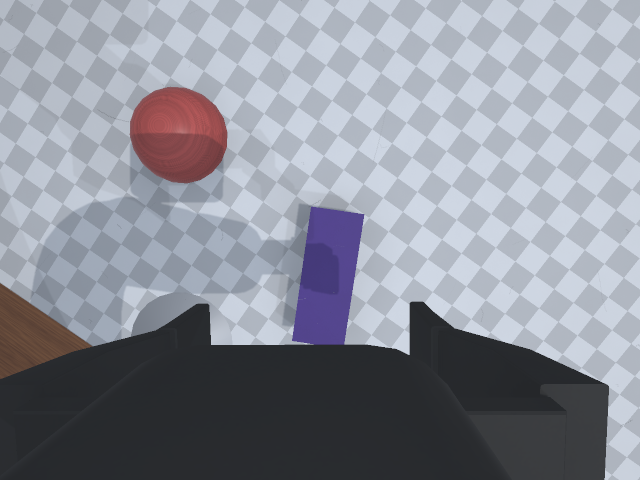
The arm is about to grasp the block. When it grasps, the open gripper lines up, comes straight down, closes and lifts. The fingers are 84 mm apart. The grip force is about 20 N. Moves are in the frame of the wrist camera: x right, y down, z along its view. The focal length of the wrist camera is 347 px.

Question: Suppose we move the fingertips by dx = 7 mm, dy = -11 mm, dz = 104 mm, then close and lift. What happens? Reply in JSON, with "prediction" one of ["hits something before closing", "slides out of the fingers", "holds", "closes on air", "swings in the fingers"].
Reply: {"prediction": "holds"}

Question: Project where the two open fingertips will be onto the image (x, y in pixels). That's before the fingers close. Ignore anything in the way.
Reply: (265, 279) and (381, 277)

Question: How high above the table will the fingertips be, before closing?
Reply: 17 mm

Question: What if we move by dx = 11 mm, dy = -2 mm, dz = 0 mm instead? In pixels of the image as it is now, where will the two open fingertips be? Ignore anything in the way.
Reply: (235, 327) and (434, 326)

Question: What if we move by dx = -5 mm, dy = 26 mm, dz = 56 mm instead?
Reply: (233, 351) and (376, 351)

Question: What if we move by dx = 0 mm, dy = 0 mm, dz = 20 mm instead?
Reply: (224, 321) and (398, 320)

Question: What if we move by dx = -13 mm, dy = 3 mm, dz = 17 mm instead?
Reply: (195, 328) and (373, 327)

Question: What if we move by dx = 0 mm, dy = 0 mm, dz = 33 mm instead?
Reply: (231, 315) and (392, 314)

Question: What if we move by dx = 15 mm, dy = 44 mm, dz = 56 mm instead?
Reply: (265, 381) and (409, 380)

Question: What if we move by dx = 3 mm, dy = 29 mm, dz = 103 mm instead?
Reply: (260, 334) and (376, 333)

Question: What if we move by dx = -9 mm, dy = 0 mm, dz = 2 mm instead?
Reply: (190, 331) and (385, 330)
